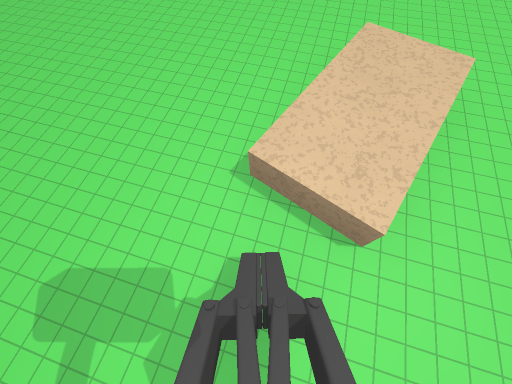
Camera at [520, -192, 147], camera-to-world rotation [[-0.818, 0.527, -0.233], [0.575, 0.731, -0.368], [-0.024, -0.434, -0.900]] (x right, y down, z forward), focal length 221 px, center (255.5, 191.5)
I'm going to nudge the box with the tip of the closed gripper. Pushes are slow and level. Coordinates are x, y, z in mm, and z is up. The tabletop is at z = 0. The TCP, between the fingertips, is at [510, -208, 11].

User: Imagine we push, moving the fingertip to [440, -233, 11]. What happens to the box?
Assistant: It slides along with almost no turn.

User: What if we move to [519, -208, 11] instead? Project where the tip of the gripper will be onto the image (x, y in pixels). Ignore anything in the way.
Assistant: [247, 273]
